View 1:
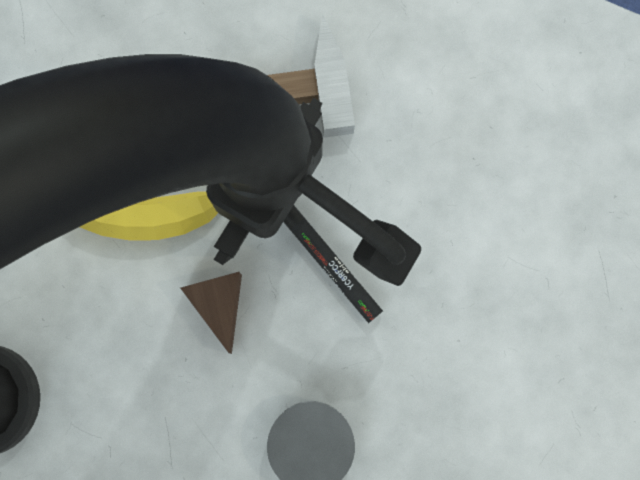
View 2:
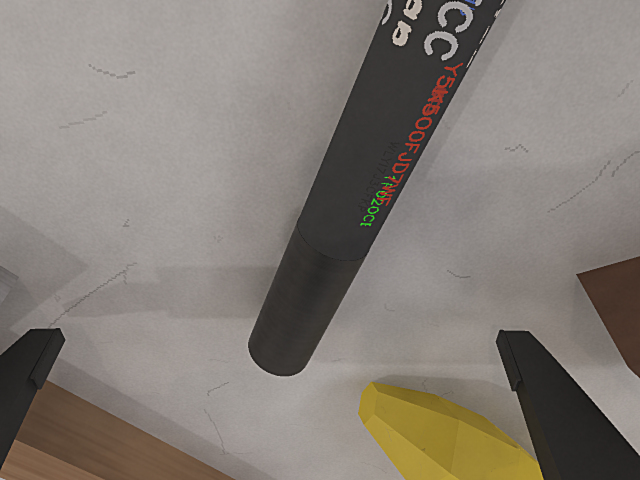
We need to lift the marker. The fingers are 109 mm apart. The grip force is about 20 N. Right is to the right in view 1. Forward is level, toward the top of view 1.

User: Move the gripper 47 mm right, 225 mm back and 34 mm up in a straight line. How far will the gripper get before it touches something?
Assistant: About 12 mm
